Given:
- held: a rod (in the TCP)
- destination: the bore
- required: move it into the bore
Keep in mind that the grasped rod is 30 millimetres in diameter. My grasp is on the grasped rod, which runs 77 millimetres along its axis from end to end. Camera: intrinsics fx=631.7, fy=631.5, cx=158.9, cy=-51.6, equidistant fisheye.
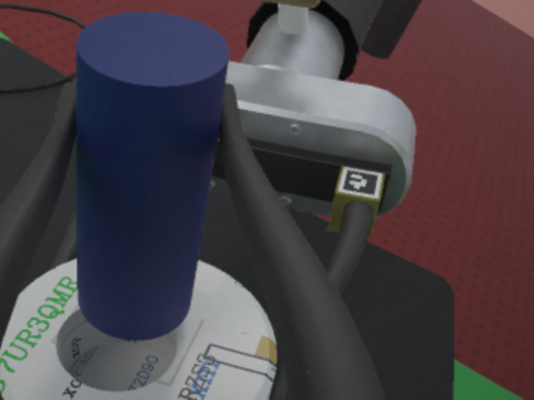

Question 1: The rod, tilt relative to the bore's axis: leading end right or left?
Left
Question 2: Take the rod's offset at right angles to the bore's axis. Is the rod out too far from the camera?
Yes
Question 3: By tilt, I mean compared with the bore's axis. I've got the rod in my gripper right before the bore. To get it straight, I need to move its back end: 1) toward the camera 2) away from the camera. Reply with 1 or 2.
2
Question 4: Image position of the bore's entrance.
(116, 342)
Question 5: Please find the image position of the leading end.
(134, 296)
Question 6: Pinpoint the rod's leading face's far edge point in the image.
(131, 255)
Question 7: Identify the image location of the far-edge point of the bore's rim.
(115, 298)
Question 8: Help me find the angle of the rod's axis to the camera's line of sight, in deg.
38°
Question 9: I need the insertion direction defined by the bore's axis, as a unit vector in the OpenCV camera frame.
[0.00, 0.95, 0.32]
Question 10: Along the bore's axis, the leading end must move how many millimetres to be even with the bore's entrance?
9.5 mm
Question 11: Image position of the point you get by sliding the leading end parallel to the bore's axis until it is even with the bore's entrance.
(135, 317)
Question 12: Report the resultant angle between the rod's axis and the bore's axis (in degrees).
4°
